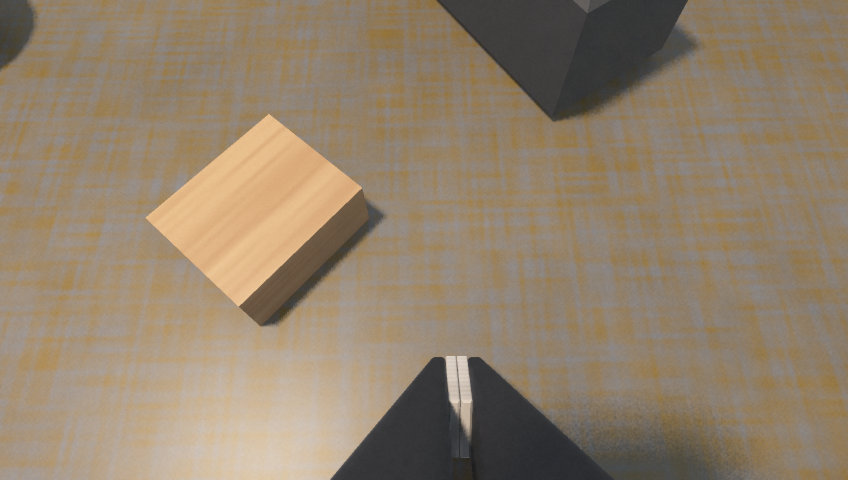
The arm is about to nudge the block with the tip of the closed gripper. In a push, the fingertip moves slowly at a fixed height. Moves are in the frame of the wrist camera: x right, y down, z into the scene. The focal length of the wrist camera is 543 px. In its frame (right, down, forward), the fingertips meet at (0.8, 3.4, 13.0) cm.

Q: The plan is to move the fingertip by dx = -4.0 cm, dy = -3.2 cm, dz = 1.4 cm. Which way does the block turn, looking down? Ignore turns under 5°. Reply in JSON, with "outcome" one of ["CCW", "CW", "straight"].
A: {"outcome": "straight"}

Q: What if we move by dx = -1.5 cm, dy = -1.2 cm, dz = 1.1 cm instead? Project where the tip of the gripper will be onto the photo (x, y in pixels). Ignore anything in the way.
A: (395, 323)
